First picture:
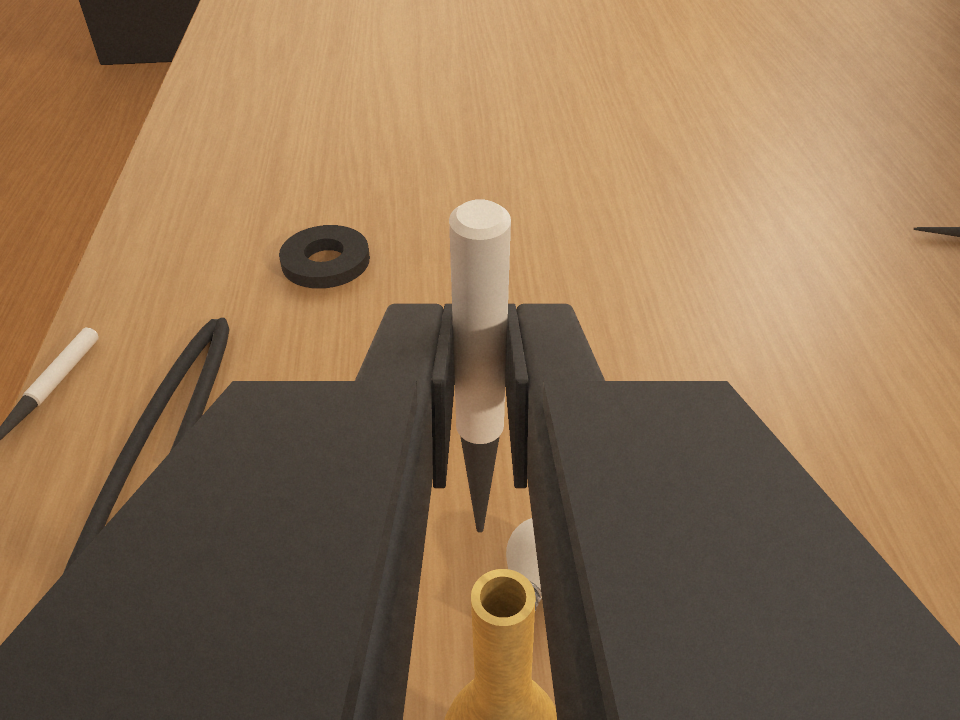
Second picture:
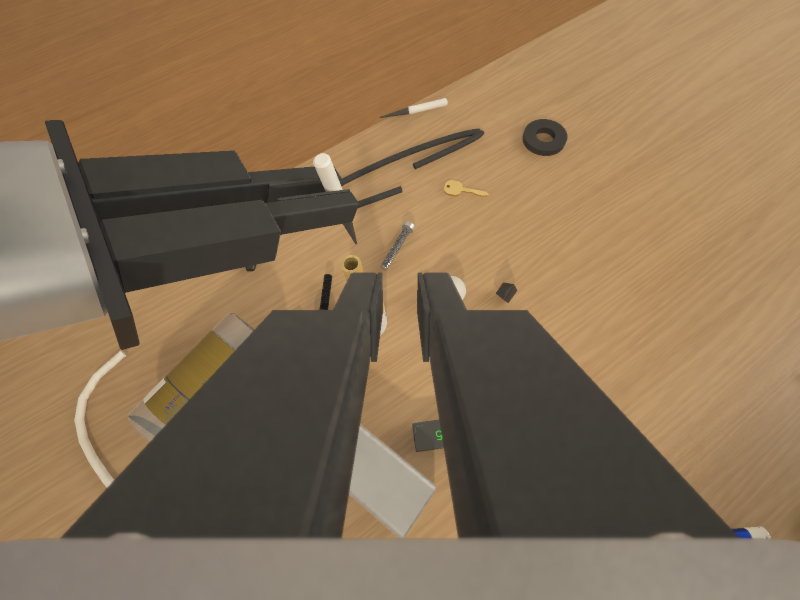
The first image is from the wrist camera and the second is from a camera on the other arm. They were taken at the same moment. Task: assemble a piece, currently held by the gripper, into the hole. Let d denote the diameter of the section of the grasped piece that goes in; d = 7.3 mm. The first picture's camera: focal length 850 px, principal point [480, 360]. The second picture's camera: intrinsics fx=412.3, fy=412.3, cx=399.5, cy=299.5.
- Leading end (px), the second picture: [356, 243]
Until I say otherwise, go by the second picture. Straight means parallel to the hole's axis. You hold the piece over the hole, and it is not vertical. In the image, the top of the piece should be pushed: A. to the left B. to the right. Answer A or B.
B
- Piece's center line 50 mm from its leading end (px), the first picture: [479, 366]
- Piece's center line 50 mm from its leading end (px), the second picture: [337, 197]
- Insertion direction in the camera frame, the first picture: [0.02, 0.73, 0.68]
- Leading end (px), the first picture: [479, 529]
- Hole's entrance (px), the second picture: [351, 263]
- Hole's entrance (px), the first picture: [503, 596]
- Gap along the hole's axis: 12.0 mm
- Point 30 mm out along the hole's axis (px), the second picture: [343, 239]
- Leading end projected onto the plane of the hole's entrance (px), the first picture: [480, 563]
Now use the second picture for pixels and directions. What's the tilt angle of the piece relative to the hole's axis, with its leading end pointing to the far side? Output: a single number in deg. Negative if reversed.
+2
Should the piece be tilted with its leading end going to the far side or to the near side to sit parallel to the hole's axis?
Near side
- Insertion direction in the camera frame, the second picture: [0.03, 0.41, 0.91]
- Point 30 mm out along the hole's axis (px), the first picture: [503, 507]
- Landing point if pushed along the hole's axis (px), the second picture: [358, 252]
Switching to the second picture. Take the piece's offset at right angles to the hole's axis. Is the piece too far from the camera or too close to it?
Too far from the camera, by 6.5 mm.
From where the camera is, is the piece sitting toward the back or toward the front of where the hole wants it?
back
